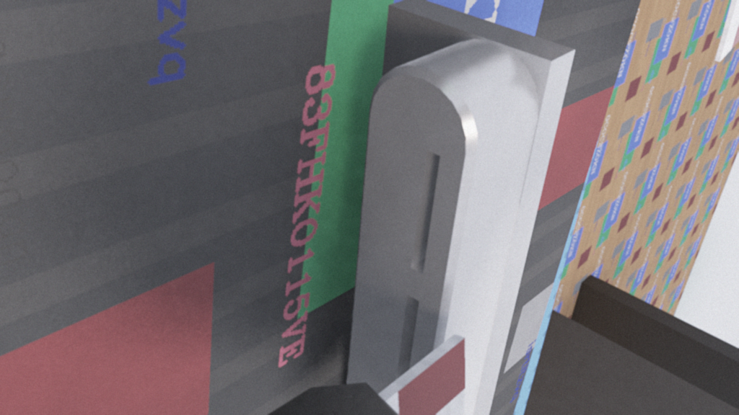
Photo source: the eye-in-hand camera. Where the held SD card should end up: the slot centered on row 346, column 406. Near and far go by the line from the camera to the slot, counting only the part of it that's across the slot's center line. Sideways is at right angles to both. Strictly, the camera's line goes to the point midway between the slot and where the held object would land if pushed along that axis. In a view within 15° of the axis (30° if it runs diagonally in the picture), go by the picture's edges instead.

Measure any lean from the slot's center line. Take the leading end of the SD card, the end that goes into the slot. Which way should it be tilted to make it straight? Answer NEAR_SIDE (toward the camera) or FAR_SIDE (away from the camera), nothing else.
NEAR_SIDE
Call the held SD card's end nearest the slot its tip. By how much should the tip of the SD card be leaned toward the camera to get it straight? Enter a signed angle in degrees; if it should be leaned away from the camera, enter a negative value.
2.6°
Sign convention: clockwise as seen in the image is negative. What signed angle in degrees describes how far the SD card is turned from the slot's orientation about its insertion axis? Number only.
12.5
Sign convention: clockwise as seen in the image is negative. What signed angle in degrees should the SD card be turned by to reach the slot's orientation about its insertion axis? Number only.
-12.5
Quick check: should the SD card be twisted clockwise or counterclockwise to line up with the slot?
clockwise
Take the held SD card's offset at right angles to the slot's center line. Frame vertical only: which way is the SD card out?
Toward the bottom
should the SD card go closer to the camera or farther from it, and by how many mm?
farther from the camera, 8.6 mm
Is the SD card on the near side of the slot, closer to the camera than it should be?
Yes
